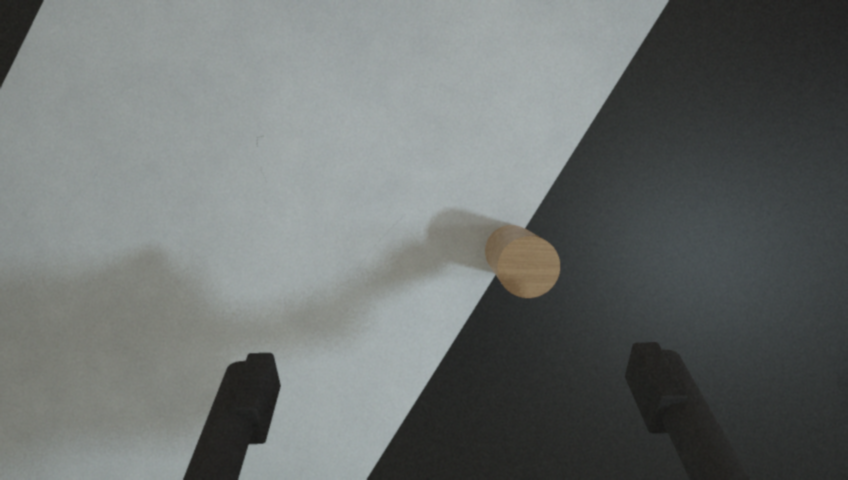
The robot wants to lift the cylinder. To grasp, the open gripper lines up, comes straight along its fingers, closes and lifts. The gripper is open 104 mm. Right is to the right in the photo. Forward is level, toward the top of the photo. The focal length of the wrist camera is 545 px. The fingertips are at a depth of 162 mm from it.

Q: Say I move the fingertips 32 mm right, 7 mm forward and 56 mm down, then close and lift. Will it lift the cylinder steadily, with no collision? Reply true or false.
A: false

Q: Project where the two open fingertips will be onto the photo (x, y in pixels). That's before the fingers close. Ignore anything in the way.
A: (394, 299) and (656, 292)
